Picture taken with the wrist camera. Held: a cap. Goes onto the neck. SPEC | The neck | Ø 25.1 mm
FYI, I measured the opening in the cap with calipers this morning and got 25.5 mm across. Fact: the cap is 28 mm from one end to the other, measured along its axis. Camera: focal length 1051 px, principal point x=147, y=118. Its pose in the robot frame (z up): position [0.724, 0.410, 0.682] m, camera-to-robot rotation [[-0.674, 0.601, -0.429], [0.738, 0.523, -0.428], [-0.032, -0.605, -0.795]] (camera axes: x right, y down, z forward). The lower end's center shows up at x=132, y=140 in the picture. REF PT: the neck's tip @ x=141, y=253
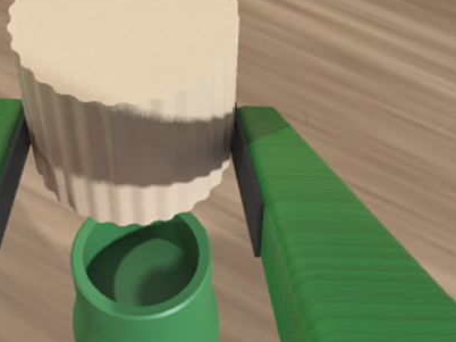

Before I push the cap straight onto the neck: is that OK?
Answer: Yes. It's lined up and straight, so push it straight on.
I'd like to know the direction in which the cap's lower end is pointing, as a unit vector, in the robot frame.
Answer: [0.00, 0.00, -1.00]
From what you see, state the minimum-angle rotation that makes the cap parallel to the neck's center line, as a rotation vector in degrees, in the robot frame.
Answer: [0, 0, 0]
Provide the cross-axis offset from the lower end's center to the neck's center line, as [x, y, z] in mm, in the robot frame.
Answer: [0.1, 0.1, 0.0]
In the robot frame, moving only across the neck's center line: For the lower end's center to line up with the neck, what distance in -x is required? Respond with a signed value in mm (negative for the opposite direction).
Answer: -0.1
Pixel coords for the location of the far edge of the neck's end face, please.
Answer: x=136, y=196
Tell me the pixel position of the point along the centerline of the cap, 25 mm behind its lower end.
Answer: x=124, y=28
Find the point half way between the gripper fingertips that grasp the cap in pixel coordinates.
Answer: x=131, y=120
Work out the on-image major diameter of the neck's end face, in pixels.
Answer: 136 px
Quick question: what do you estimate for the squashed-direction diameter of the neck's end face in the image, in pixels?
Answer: 118 px
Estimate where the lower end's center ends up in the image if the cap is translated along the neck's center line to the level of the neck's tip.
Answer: x=141, y=253
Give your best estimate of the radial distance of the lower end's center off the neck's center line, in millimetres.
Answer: 0.1 mm
